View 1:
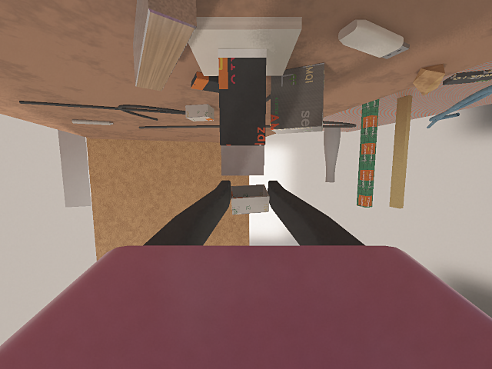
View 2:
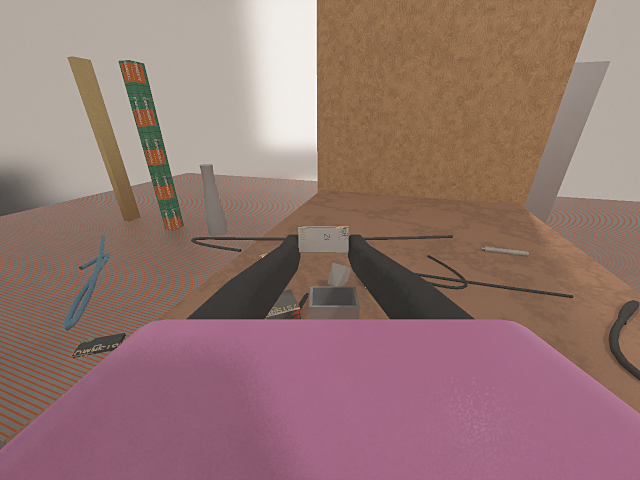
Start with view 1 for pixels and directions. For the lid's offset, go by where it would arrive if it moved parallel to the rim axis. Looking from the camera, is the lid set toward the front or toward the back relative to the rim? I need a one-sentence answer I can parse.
It is set toward the back.

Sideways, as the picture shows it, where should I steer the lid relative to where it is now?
Further left

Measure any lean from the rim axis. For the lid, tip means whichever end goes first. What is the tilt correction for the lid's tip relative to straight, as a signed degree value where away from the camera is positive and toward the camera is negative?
+21°

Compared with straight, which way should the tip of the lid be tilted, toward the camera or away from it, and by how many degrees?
Away from the camera, 21°

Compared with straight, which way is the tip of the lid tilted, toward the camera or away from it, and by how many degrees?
Toward the camera, 21°
